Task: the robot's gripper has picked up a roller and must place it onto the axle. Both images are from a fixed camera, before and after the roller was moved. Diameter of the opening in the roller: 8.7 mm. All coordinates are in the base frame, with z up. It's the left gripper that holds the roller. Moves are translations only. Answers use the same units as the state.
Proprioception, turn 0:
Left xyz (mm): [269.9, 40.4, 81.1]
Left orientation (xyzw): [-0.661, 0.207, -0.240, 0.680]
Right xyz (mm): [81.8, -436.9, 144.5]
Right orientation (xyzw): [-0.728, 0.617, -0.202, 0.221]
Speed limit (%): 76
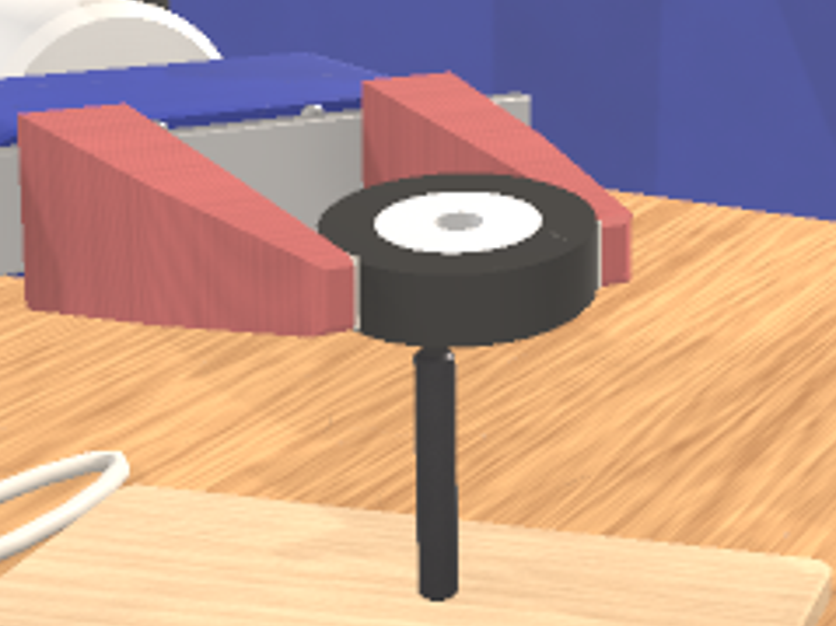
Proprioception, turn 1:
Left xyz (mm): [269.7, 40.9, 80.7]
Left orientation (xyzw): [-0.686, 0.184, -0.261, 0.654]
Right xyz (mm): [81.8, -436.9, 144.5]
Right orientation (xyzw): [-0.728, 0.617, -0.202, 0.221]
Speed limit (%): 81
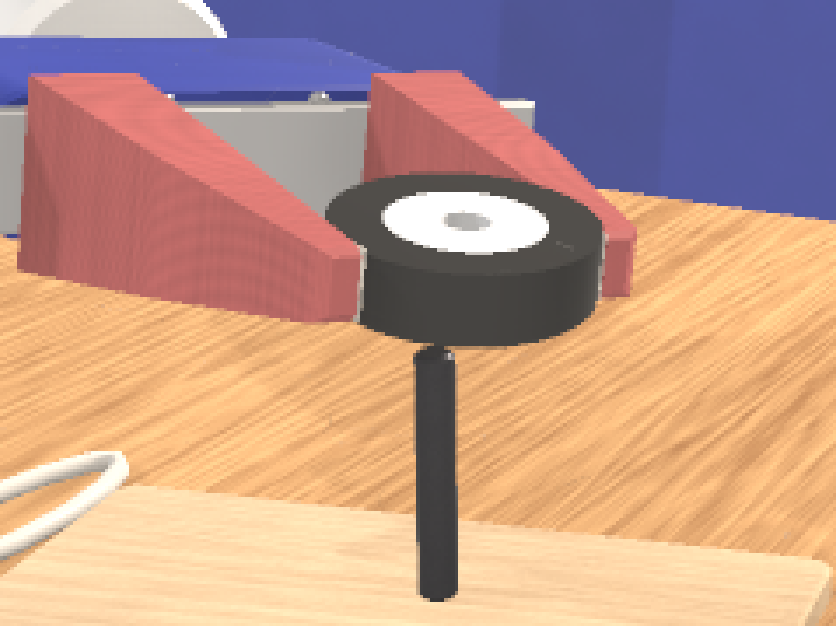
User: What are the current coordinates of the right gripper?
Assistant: [81.8, -436.9, 144.5]
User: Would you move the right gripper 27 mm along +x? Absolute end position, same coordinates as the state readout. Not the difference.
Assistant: [108.8, -436.9, 144.5]
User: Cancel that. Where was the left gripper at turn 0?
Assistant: [269.9, 40.4, 81.1]
